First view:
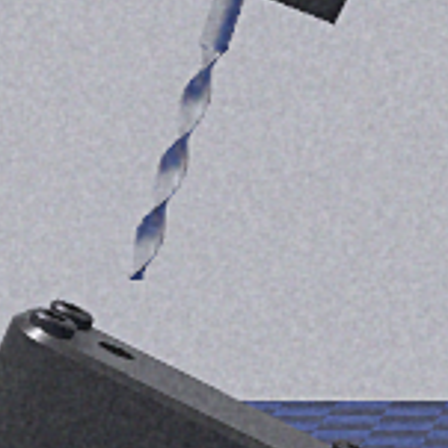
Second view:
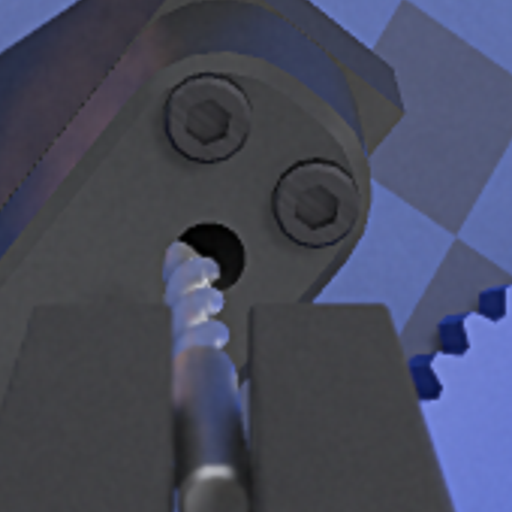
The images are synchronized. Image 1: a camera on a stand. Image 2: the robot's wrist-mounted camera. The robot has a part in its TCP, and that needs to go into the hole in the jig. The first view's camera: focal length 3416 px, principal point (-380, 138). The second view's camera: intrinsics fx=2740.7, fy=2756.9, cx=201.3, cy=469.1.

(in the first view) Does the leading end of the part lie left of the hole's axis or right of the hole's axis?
left
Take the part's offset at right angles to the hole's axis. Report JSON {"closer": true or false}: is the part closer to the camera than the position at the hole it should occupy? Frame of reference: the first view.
{"closer": true}
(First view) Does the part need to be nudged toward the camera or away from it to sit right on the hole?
Away from it
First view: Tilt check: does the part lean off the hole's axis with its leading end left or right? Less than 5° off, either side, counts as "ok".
right
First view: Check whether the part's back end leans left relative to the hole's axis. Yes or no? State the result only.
yes
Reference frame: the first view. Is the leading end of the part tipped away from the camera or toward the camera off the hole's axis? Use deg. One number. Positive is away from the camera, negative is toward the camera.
2
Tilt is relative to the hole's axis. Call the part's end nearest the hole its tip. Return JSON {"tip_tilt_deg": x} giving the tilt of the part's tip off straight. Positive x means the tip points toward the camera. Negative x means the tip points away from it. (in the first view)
{"tip_tilt_deg": -2}
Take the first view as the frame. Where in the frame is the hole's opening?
(117, 351)
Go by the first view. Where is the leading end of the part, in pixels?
(135, 277)
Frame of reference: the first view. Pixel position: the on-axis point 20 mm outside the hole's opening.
(182, 210)
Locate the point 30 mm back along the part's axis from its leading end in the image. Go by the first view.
(210, 53)
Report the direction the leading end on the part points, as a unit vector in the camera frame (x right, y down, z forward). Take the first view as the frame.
[-0.28, 0.94, 0.21]
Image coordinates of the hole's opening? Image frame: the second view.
(208, 258)
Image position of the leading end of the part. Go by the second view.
(189, 264)
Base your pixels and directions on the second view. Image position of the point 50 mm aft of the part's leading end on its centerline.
(212, 473)
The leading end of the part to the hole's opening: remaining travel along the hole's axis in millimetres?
10.0 mm
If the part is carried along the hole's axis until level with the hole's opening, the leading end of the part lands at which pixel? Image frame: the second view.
(190, 219)
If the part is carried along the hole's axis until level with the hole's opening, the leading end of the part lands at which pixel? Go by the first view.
(102, 348)
